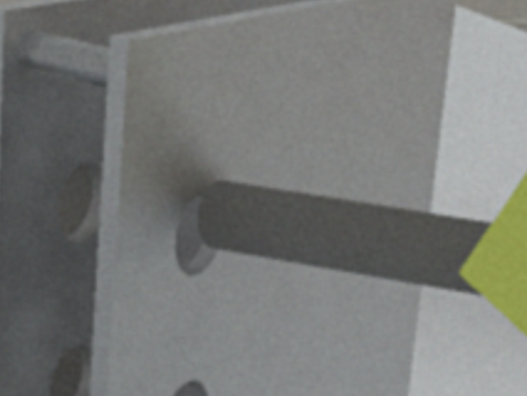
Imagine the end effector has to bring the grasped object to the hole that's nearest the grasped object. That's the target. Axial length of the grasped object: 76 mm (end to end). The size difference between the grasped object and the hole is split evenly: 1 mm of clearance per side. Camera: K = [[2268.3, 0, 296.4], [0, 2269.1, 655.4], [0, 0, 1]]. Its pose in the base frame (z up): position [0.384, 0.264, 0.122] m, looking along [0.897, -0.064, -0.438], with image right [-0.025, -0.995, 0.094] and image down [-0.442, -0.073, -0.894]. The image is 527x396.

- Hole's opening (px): (199, 234)
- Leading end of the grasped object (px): (217, 214)
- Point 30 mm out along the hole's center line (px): (385, 287)
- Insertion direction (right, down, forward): [-0.83, -0.31, 0.46]
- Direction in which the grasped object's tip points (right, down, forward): [-0.84, -0.23, 0.50]
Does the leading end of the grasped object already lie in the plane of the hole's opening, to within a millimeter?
Yes
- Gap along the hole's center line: 0.6 mm
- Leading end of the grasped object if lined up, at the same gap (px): (202, 235)
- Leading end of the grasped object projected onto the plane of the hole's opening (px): (214, 213)
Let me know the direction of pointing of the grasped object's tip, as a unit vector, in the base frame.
[0.57, 0.82, -0.09]
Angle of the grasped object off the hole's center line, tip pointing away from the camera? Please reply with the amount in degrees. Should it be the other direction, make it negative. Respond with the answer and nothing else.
+2
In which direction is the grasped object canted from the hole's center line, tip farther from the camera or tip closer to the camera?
Farther
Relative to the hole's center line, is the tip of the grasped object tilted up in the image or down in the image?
Down
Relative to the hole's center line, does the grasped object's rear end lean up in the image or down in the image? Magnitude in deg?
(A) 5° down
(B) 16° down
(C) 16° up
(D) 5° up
D
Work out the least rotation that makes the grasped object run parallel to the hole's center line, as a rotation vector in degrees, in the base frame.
[4, -3, 0]
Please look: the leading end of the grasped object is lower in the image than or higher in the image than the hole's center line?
Higher
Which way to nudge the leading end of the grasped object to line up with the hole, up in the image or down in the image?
Down
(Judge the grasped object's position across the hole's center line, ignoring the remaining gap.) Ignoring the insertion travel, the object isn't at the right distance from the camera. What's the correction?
Bring it closer to the camera.
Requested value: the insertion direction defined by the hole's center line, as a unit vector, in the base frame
[0.57, 0.82, 0.00]
